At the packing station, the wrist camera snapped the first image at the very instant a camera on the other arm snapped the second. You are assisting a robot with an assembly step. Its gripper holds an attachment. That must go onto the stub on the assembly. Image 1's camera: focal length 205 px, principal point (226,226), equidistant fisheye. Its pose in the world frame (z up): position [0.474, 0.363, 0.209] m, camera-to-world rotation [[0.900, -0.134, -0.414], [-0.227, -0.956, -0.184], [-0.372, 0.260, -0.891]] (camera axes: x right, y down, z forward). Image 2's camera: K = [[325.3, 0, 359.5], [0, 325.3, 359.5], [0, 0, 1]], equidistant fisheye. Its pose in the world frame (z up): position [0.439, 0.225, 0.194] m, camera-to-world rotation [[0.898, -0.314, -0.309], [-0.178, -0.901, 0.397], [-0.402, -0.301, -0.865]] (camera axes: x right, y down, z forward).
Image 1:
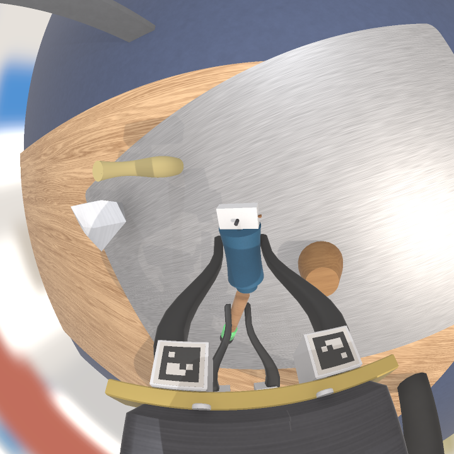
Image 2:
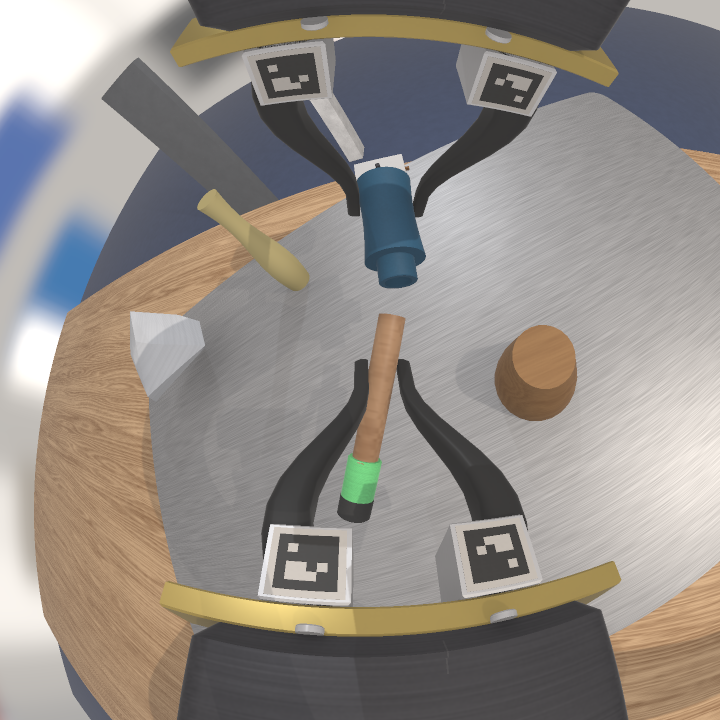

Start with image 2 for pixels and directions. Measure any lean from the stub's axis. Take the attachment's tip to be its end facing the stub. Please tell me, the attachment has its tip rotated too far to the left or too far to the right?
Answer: Too far to the right.
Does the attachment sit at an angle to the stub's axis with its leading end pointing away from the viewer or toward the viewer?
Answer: Toward
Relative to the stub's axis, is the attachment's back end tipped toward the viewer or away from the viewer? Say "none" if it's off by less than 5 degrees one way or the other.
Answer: Away
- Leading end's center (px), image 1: (246,286)
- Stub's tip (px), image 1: (242,294)
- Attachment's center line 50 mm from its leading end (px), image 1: (239,220)
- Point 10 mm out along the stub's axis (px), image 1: (245,286)
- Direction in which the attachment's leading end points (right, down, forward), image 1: [0.14, 0.88, 0.46]
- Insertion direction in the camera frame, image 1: [-0.15, 0.81, 0.57]
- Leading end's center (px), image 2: (398,282)
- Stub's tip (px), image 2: (392,316)
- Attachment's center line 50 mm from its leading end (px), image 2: (381,178)
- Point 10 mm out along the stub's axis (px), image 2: (396,290)
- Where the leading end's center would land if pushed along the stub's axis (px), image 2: (392,315)
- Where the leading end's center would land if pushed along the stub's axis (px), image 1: (243,296)
